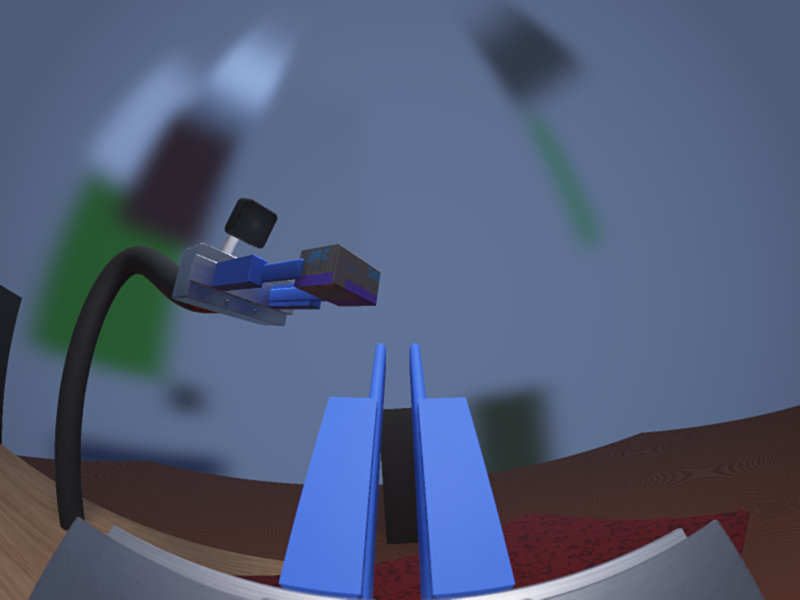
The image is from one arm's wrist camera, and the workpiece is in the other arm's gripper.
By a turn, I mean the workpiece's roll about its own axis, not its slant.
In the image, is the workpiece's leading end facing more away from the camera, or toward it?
Toward
